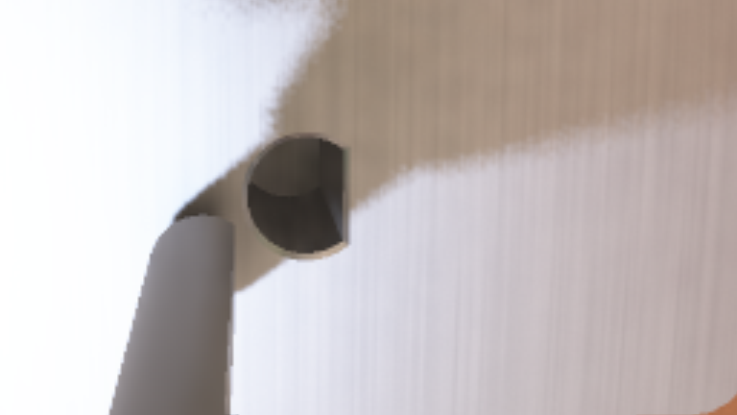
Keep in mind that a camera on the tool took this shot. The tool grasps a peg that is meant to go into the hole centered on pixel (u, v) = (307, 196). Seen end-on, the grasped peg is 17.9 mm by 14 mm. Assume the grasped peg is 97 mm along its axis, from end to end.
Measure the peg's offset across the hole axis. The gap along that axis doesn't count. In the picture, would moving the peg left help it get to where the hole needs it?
No
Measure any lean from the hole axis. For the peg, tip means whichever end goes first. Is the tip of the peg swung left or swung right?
It's swung right.
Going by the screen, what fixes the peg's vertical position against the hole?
Bring it higher
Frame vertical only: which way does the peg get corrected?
Toward the top
